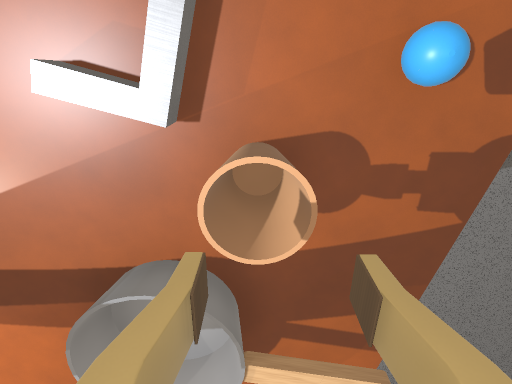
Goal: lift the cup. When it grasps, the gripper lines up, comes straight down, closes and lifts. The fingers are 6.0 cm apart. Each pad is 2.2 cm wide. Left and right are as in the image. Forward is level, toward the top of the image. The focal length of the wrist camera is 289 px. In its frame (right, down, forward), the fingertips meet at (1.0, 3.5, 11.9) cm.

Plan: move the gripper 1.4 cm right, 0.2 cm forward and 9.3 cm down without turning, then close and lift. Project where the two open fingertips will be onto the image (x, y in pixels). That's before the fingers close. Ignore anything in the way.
(248, 188) and (333, 189)

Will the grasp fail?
No.
